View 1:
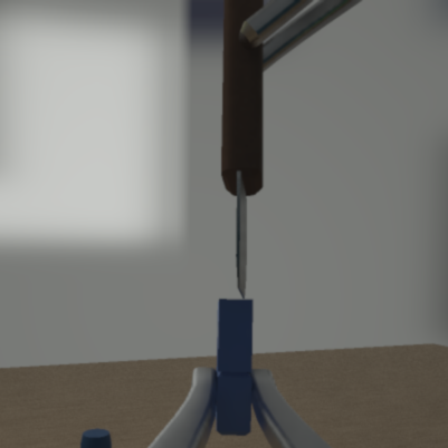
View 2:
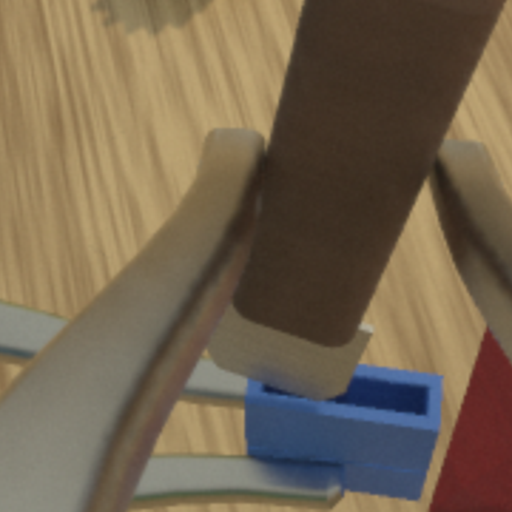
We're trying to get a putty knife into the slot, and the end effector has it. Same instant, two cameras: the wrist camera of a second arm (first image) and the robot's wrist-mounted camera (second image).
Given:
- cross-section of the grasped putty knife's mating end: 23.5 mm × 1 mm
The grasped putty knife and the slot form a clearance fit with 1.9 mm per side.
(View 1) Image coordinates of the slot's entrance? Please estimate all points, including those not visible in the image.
(233, 301)
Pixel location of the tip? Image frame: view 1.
(241, 293)
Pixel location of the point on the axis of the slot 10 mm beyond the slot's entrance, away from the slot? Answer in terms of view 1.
(234, 269)
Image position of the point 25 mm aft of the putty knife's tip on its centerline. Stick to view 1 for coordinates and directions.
(242, 209)
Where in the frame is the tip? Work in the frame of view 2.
(268, 383)
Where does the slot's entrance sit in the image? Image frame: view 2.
(344, 389)
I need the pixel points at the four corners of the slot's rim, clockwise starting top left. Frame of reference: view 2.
(264, 363), (428, 386), (426, 415), (259, 391)
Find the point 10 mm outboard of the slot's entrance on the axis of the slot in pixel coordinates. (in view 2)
(347, 365)
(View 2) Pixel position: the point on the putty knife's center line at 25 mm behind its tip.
(289, 323)
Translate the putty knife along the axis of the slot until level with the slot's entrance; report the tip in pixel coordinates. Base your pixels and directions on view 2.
(268, 387)
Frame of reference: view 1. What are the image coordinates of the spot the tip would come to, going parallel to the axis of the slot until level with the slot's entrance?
(241, 299)
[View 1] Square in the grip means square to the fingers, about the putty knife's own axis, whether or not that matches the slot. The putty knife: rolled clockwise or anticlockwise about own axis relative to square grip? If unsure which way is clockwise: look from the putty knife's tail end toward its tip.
clockwise
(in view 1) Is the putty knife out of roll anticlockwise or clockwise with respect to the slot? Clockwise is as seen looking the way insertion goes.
clockwise
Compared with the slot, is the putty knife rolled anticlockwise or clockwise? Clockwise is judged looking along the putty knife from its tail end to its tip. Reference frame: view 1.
clockwise
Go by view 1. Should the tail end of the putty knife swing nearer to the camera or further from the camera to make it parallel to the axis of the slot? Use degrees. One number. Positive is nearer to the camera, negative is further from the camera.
7
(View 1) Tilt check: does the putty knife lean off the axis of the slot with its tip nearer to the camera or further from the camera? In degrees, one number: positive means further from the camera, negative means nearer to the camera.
-7
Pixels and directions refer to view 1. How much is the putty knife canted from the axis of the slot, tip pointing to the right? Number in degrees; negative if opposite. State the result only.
0
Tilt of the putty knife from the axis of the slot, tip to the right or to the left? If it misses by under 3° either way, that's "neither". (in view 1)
neither
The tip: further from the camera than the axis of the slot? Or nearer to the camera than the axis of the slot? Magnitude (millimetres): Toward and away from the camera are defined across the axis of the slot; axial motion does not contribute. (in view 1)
12.3 mm nearer
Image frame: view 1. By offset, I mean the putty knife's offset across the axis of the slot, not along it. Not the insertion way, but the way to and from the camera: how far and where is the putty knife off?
12.3 mm too close to the camera
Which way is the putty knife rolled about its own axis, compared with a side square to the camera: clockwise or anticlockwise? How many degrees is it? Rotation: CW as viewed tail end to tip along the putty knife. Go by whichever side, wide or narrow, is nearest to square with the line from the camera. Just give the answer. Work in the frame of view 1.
5° clockwise
